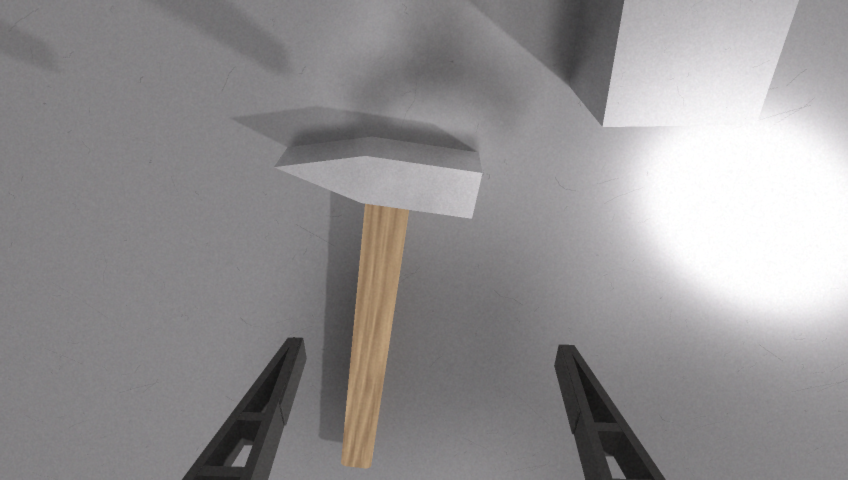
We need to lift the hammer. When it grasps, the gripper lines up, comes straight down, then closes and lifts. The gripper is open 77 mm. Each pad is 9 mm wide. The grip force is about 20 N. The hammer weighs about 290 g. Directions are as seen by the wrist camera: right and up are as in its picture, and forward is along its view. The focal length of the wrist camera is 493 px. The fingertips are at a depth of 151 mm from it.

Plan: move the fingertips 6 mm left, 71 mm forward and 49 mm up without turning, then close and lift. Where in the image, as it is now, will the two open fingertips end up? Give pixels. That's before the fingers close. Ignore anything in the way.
[329, 204] and [500, 208]

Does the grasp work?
Yes

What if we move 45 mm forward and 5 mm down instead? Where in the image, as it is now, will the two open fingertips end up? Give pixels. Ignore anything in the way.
[332, 336] and [525, 341]

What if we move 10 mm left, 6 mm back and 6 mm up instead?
[266, 332] and [526, 339]
